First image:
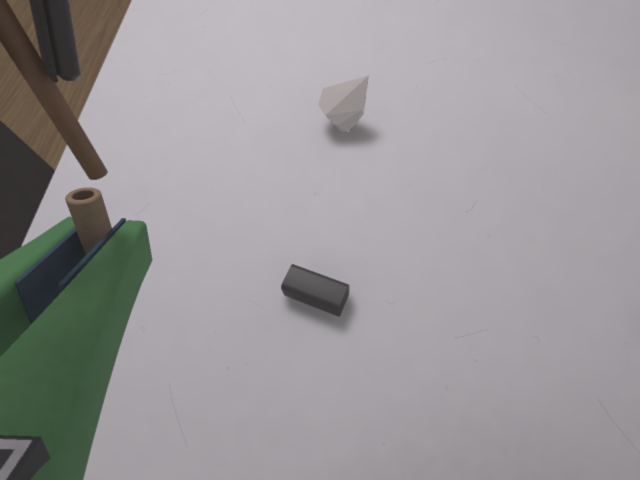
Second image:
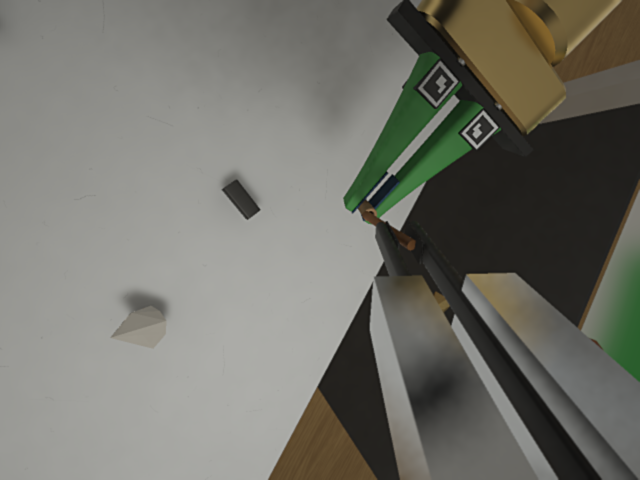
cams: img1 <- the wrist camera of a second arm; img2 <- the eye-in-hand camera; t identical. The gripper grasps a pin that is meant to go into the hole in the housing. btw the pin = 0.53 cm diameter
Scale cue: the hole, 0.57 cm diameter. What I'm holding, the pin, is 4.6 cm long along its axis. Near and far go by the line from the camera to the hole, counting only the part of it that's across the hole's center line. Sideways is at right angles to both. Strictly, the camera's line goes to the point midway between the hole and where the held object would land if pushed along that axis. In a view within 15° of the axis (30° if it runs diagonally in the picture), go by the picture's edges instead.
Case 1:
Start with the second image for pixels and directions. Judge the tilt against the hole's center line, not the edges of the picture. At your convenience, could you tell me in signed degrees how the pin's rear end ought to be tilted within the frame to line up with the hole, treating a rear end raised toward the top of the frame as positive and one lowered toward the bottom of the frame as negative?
-2°
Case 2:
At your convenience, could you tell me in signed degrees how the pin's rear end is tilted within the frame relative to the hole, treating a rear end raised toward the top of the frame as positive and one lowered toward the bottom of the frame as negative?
+2°
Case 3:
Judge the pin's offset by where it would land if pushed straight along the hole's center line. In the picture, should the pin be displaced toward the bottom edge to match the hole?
Yes
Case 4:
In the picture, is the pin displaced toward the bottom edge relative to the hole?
No
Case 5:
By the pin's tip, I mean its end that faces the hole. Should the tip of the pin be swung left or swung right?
It should be swung right.
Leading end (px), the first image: [98, 174]
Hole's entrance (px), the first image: [83, 194]
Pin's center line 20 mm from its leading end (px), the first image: [57, 108]
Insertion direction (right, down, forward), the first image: [-0.07, 0.80, 0.60]
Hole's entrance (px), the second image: [370, 215]
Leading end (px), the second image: [365, 214]
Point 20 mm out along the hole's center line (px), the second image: [379, 227]
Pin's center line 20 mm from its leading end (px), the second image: [382, 225]
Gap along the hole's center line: 7 mm
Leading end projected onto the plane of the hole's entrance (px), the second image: [363, 211]
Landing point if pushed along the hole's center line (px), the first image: [104, 195]
